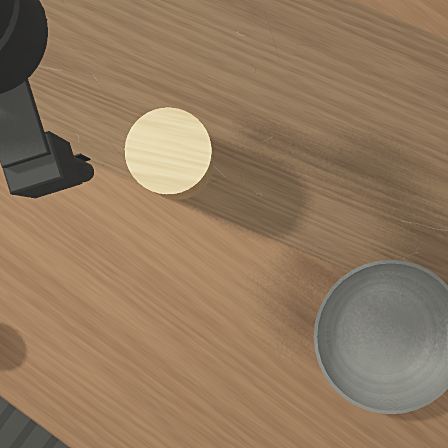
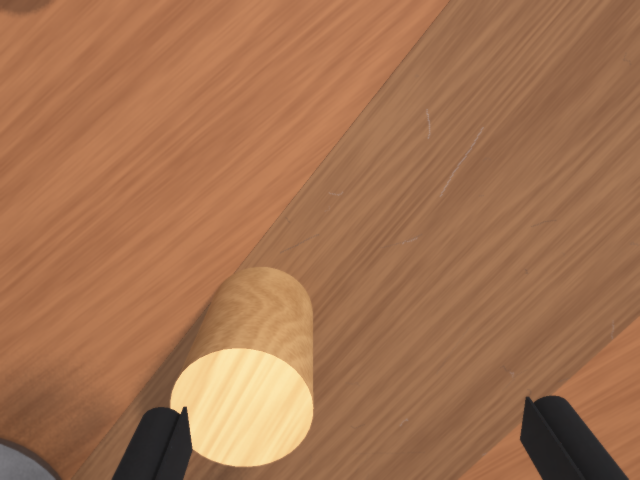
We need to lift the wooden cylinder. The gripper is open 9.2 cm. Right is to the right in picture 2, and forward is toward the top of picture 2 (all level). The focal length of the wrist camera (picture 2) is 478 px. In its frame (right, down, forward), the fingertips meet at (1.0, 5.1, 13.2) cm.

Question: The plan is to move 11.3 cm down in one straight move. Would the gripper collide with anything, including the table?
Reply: No

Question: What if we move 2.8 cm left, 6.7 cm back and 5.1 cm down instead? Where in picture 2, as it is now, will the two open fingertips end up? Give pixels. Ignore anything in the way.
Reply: (166, 475) and (384, 468)

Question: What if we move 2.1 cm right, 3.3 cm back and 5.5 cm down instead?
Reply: (282, 398) and (507, 392)
